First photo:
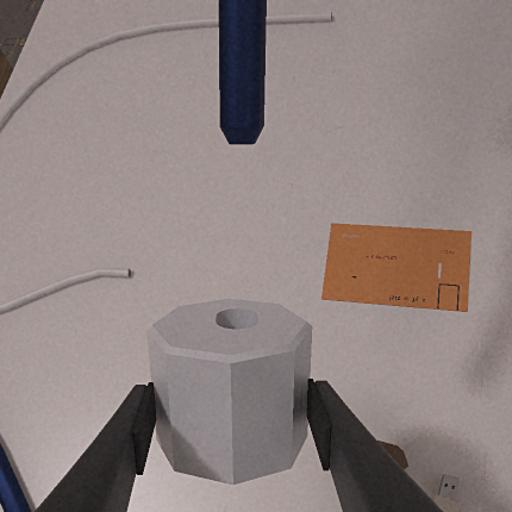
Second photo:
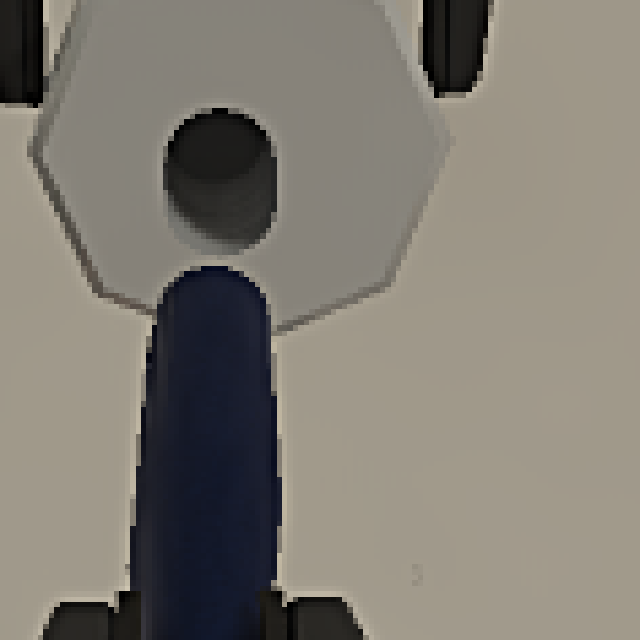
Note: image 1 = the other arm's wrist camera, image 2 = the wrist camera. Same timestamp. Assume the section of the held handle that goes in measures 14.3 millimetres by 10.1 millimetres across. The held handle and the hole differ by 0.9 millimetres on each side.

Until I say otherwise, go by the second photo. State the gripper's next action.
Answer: Twist the held handle 14° counterclockwise, as seen from its rear end. Shift the held handle 1.9 mm right and 2.9 mm toward the top of the picture. Then slide it straight in.
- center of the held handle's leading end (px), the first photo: (242, 143)
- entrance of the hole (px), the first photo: (237, 318)
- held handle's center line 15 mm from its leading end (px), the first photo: (242, 76)
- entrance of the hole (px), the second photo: (220, 183)
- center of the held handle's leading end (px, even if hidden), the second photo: (207, 329)
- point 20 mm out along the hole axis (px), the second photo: (223, 229)
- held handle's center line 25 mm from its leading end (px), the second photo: (206, 418)
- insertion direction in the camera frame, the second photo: [0.02, -0.33, 0.94]
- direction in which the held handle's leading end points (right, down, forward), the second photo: [0.04, -0.34, 0.94]
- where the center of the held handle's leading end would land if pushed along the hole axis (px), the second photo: (201, 210)
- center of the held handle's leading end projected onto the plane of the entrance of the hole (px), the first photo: (244, 314)
